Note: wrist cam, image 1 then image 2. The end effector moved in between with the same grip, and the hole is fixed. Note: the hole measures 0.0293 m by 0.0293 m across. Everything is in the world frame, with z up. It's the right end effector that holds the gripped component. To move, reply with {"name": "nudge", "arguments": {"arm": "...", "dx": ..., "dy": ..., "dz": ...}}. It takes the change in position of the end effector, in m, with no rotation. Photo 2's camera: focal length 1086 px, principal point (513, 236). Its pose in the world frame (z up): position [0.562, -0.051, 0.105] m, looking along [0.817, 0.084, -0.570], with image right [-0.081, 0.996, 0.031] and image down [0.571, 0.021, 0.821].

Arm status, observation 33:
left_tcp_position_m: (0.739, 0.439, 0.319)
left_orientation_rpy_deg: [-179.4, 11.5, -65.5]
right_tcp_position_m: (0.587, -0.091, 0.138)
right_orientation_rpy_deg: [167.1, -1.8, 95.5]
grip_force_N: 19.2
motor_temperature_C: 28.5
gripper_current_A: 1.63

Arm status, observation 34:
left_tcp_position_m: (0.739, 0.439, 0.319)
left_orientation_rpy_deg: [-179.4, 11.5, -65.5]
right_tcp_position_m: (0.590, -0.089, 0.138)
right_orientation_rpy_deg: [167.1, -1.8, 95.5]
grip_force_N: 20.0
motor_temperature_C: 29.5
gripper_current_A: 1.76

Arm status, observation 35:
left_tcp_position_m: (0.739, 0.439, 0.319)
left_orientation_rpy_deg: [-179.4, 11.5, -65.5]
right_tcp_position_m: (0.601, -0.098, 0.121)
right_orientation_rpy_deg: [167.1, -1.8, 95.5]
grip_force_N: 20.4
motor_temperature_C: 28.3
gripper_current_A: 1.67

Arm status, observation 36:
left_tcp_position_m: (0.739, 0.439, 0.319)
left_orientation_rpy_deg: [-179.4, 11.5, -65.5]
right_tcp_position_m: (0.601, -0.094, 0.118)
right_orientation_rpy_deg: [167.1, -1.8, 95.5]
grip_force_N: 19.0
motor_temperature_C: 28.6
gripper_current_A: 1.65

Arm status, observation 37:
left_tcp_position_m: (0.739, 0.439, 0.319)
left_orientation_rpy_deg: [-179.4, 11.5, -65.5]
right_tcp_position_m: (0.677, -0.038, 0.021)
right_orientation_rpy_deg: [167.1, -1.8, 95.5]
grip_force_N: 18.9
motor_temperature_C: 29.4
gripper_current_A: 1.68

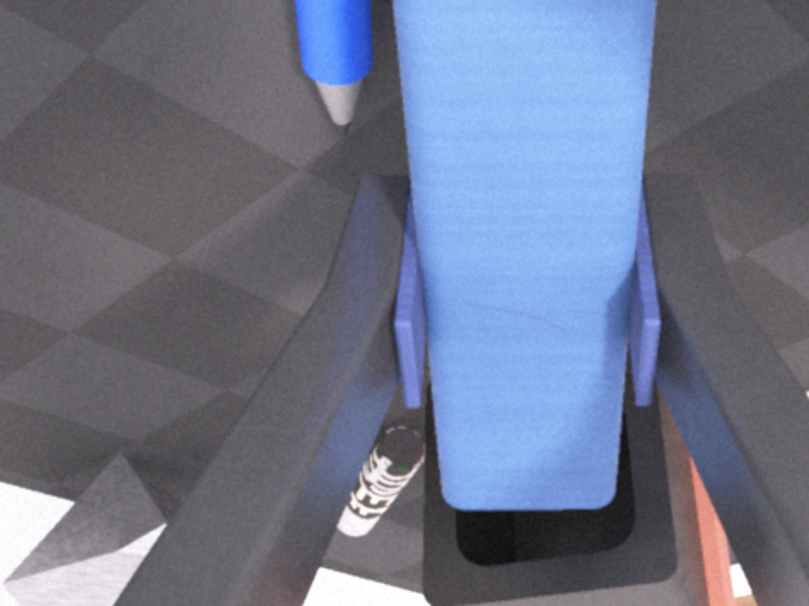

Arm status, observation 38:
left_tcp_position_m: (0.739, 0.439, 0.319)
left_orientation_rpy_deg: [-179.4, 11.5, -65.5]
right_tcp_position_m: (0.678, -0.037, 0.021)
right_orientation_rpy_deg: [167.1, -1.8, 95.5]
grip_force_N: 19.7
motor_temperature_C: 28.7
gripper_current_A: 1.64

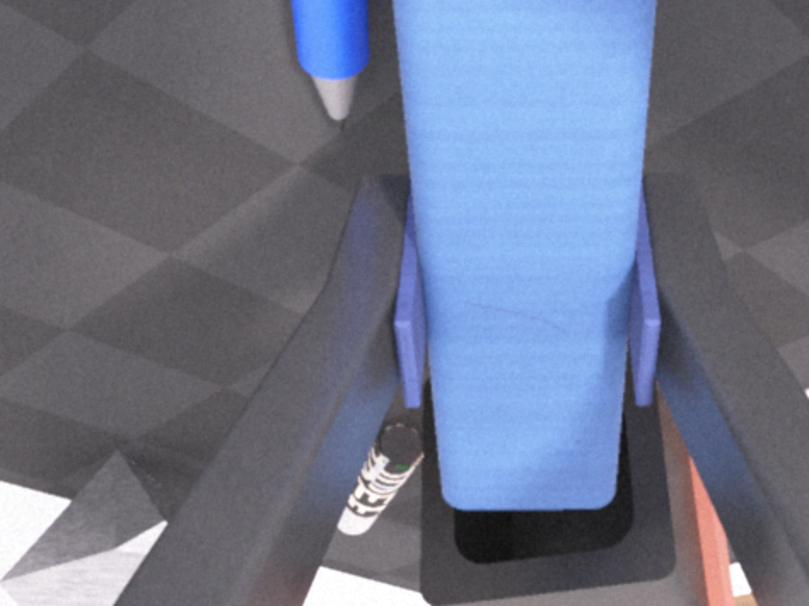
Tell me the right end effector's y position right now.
-0.037 m
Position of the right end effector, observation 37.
(0.677, -0.038, 0.021)
